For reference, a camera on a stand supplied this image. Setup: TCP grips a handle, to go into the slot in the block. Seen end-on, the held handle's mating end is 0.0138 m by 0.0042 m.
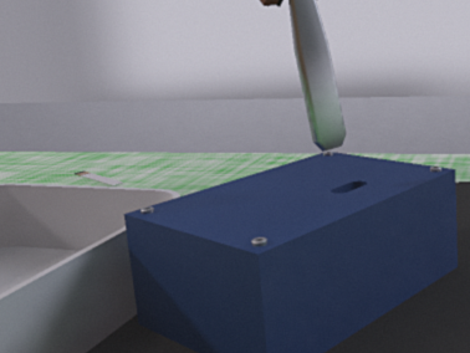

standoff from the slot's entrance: 14.3 mm

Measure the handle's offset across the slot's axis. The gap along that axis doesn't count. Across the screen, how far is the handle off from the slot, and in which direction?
5.4 mm to the left

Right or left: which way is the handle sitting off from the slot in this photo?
left
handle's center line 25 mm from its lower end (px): (318, 80)
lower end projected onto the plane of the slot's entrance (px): (334, 186)
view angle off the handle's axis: 82°

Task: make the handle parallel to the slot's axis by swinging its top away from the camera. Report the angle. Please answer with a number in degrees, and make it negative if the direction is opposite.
-4

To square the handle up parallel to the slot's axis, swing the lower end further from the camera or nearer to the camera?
further

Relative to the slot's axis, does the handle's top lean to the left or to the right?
left

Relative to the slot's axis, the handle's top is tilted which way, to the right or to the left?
left

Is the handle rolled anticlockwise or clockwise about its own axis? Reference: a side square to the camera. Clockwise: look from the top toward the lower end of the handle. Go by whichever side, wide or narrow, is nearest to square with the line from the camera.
anticlockwise
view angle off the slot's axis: 74°
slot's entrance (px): (349, 187)

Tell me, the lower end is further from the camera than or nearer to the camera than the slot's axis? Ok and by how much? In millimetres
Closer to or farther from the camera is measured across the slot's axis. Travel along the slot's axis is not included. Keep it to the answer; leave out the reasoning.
further, 1.4 mm

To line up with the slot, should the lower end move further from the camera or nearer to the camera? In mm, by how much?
nearer, 1.4 mm

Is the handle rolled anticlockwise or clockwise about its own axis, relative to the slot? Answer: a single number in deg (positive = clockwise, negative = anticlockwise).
16

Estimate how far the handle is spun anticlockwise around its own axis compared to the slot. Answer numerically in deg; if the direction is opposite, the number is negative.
-16
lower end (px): (332, 148)
